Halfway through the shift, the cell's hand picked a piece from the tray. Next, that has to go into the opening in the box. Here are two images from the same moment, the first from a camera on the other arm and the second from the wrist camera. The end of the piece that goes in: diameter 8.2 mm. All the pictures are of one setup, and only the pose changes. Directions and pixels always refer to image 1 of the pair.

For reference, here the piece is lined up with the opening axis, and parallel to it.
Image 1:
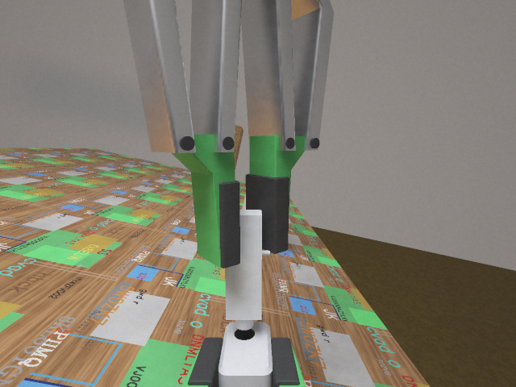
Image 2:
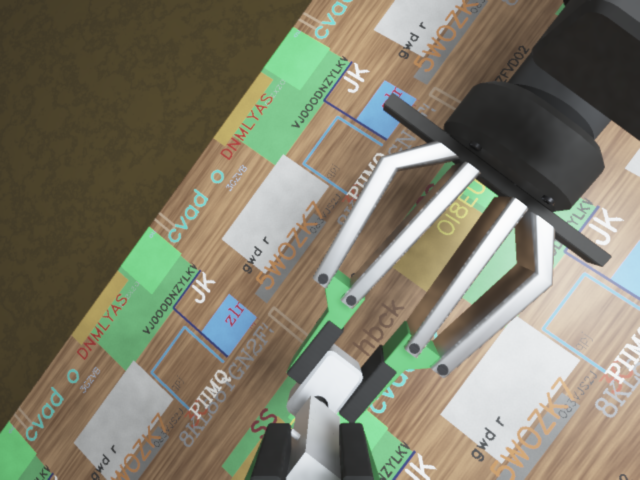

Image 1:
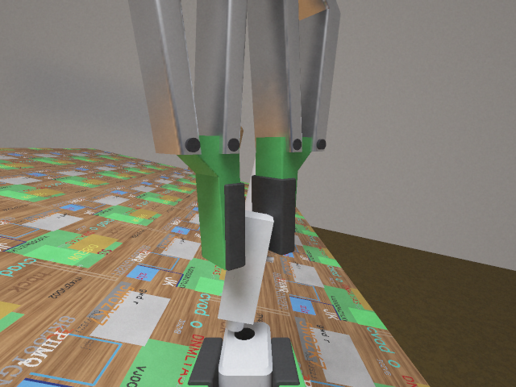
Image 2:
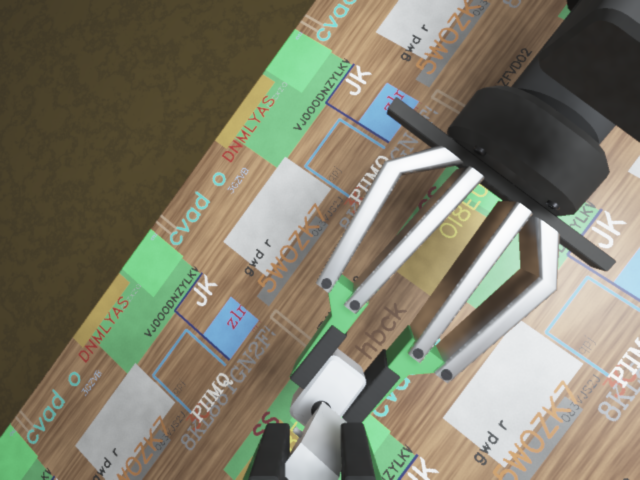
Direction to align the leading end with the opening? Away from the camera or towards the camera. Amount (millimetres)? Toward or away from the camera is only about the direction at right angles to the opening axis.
1 mm away
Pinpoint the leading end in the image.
(234, 326)
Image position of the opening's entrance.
(244, 333)
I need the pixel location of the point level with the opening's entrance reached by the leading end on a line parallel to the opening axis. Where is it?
(234, 335)

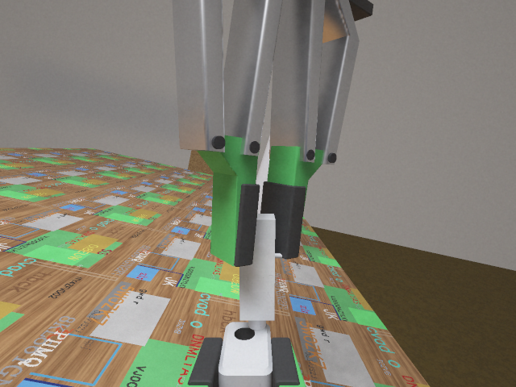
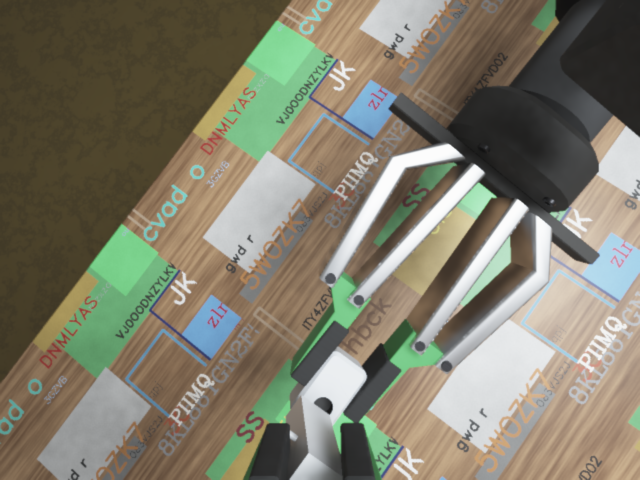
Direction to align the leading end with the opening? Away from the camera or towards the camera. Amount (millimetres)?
4 mm towards
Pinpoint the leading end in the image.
(257, 325)
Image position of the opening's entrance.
(244, 333)
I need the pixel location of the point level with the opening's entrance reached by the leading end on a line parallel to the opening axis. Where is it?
(257, 327)

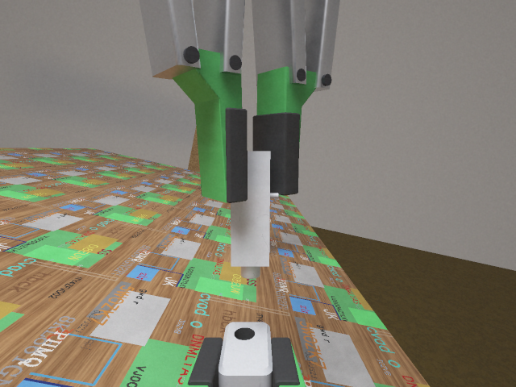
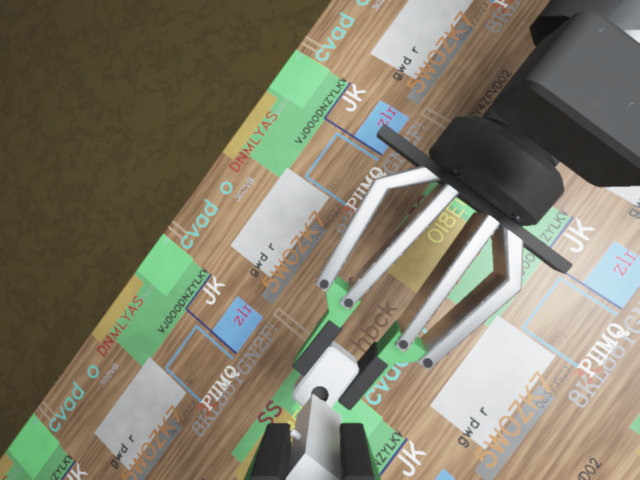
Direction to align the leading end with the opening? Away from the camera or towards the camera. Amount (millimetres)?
5 mm away
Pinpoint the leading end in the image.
(250, 275)
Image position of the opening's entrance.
(244, 333)
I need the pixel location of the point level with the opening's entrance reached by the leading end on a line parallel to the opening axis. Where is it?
(250, 340)

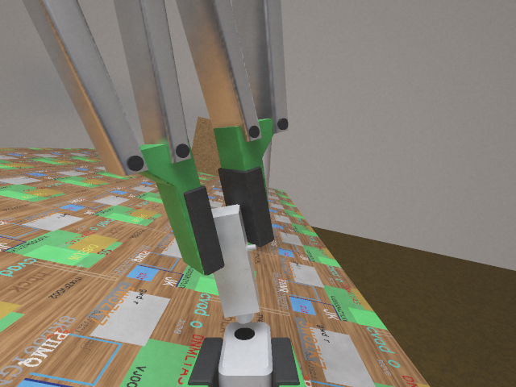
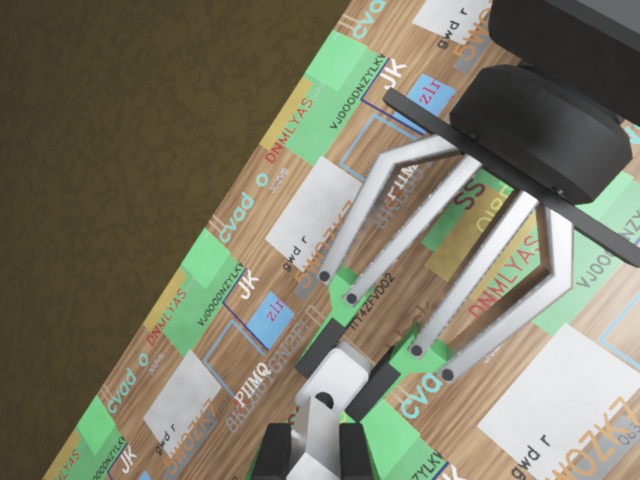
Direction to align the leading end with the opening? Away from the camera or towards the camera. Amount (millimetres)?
1 mm towards
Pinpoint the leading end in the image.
(245, 317)
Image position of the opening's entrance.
(244, 333)
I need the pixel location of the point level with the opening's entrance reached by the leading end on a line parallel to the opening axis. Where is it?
(245, 331)

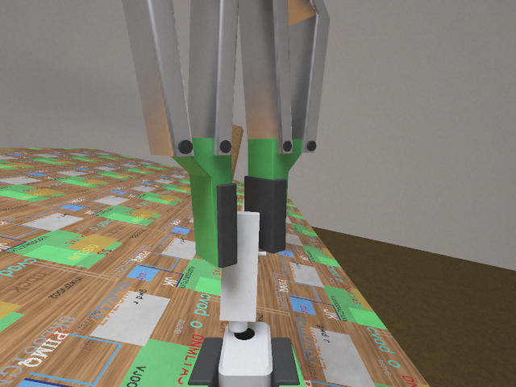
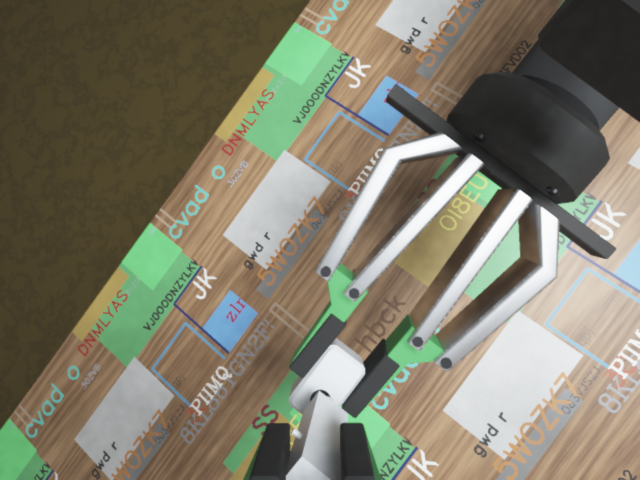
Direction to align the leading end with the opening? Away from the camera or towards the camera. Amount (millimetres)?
1 mm away
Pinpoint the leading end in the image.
(238, 328)
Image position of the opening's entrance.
(244, 333)
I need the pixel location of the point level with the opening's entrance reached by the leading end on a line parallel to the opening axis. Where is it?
(238, 335)
